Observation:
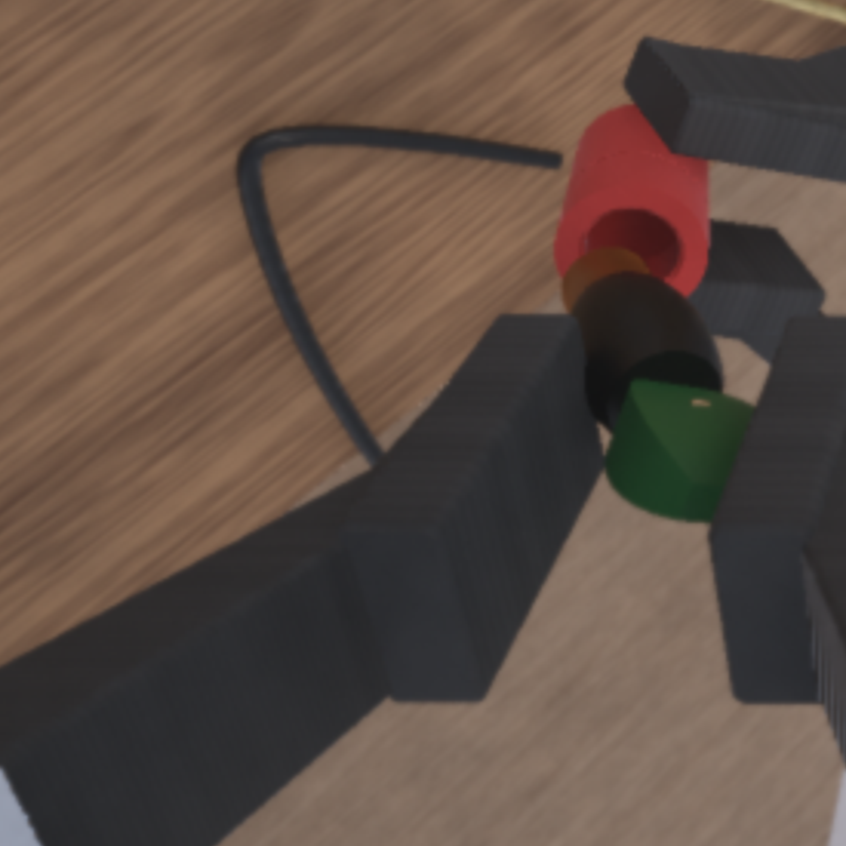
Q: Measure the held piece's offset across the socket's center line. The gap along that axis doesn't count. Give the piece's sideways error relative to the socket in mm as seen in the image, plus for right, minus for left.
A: -2.1 mm
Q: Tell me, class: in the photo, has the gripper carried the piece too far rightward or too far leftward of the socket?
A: It has carried it too far leftward.
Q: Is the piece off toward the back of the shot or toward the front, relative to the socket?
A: Toward the back
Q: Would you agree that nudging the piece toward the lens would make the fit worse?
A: No
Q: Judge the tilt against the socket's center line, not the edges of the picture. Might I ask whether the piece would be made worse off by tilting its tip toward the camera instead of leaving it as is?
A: No
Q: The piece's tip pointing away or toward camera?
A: away
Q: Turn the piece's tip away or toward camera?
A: toward
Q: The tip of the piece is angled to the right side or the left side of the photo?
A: It is angled to the left side.
